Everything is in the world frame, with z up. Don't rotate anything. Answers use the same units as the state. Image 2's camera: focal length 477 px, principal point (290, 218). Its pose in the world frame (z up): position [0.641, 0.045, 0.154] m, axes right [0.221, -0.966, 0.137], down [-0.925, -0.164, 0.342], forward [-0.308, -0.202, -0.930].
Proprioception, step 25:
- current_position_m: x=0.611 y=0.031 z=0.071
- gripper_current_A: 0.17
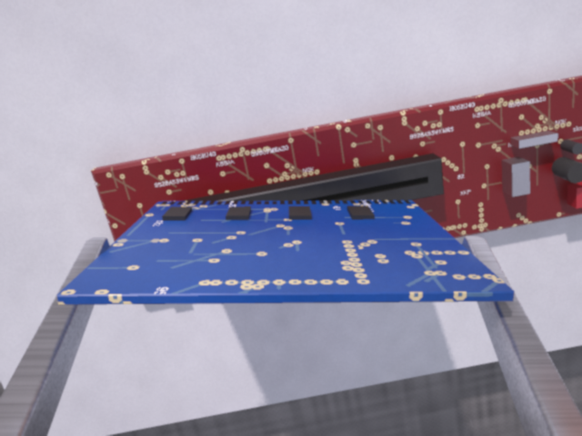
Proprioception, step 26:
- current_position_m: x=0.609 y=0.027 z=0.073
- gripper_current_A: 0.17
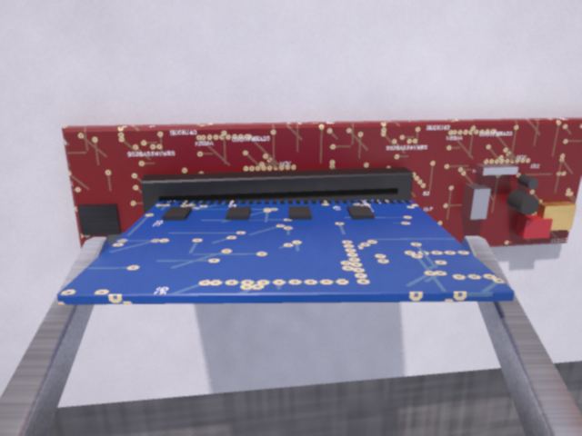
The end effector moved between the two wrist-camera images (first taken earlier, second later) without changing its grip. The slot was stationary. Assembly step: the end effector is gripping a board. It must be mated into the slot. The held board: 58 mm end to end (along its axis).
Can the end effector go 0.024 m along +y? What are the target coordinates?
x=0.609 y=0.051 z=0.073
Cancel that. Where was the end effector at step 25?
x=0.611 y=0.031 z=0.071
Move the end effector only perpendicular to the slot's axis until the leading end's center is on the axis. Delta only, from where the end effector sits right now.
x=0.000 y=0.000 z=0.000
